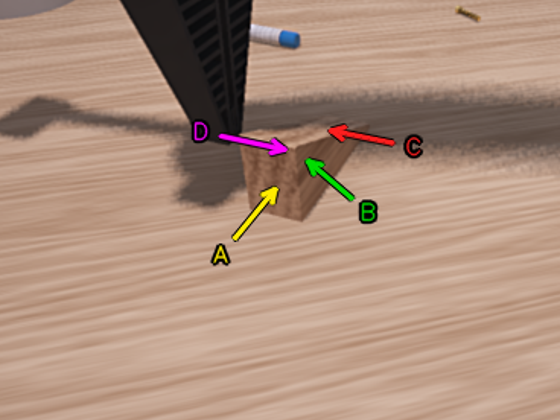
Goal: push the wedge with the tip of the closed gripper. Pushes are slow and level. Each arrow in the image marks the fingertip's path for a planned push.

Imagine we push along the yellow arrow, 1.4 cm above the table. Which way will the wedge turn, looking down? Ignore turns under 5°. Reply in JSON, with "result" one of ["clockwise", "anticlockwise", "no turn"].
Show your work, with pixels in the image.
The push goes from (235, 238) to (275, 189).
In the image, it goes mostly up.
The center of mass is at (302, 155).
The push's line passes through the center of mass.
Pushing up, through the center of mass, slides it with almost no turn.
Answer: {"result": "no turn"}
